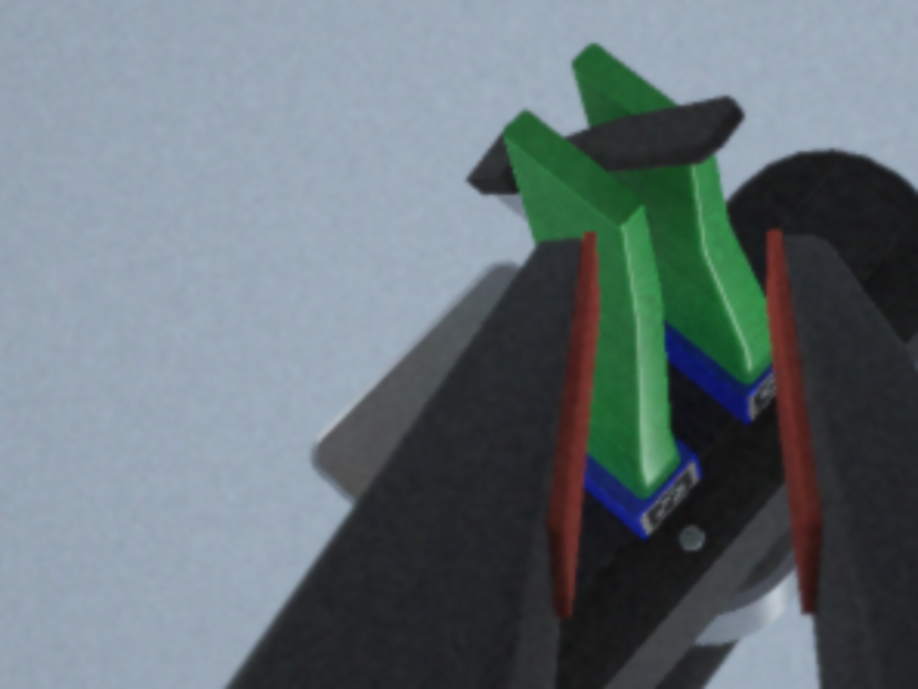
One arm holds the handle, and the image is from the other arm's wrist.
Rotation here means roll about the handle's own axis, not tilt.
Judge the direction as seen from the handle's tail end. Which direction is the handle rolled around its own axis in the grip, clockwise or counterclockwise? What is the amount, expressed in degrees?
8° clockwise
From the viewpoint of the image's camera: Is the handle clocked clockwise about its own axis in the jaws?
no
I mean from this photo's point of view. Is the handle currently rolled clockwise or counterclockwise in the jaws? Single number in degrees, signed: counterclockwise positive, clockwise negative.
8
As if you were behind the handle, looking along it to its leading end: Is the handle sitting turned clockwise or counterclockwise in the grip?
clockwise
